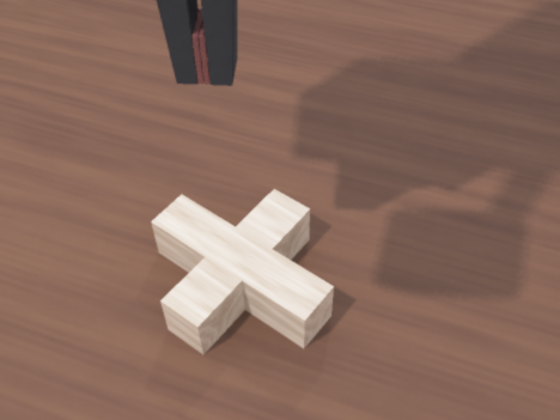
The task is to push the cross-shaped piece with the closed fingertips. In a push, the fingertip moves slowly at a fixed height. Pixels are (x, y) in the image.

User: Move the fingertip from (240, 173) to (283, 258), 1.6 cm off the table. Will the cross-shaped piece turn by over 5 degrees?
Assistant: Yes
